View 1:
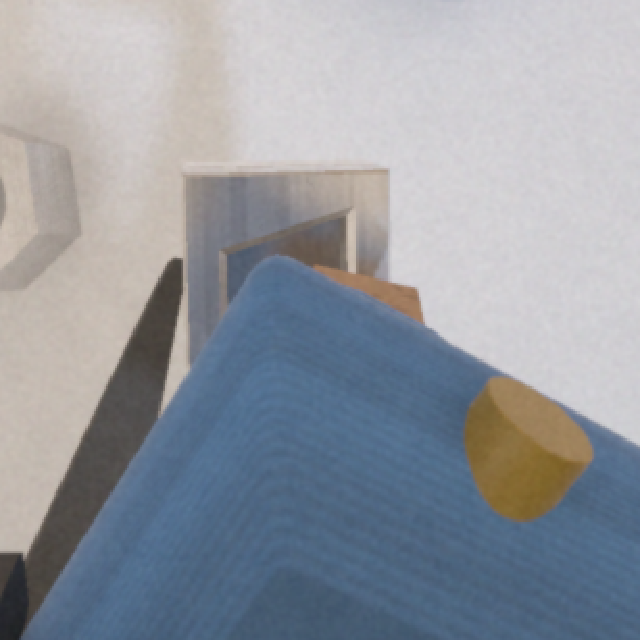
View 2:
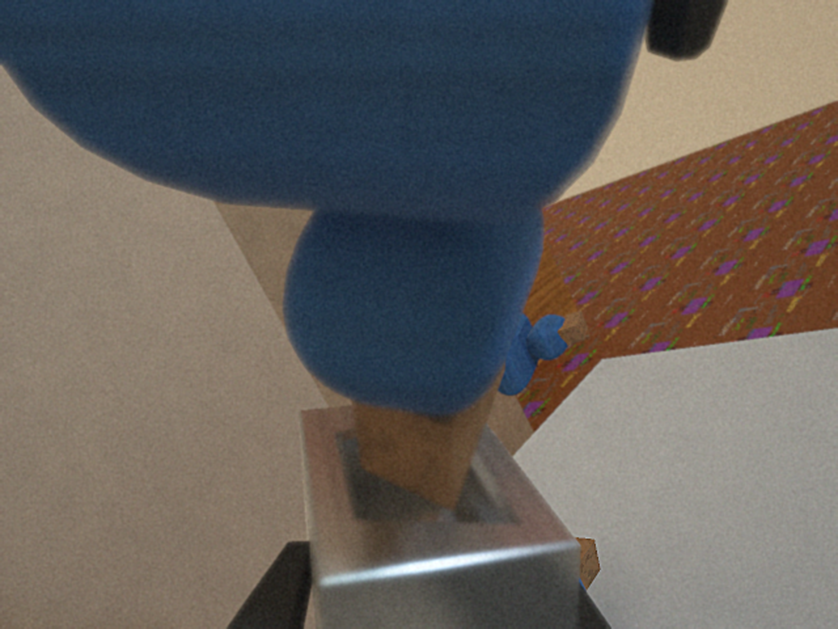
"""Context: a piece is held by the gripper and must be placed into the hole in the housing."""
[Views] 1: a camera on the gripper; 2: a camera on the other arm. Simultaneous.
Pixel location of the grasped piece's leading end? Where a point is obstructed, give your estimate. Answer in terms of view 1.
(317, 344)

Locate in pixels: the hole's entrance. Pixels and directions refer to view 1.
(289, 337)

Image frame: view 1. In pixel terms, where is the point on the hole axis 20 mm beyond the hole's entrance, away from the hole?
(303, 380)

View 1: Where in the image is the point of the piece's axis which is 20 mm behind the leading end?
(318, 438)

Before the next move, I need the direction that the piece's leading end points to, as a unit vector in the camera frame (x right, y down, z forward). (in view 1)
[0.00, -0.34, 0.94]

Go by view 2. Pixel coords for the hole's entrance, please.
(411, 462)

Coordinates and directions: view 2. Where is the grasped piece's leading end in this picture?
(435, 429)

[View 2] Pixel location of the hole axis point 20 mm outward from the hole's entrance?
(407, 302)

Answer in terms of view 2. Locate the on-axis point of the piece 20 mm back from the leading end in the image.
(427, 282)

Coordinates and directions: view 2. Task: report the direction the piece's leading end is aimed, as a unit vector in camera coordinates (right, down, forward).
[0.06, 0.86, 0.51]

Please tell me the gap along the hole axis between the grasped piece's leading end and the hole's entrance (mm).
4.1 mm

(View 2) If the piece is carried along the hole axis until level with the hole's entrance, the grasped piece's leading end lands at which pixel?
(435, 460)

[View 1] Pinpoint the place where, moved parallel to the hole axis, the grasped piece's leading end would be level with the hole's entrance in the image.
(314, 336)

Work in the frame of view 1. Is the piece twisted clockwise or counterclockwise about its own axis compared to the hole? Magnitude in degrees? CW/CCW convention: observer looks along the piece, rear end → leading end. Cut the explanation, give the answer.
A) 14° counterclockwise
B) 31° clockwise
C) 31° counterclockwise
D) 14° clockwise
B

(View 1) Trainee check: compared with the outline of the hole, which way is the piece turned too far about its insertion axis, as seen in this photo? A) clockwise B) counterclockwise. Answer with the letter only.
A

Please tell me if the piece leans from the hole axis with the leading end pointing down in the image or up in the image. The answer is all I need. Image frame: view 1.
up

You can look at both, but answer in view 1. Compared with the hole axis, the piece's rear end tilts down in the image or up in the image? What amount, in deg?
down, 15°
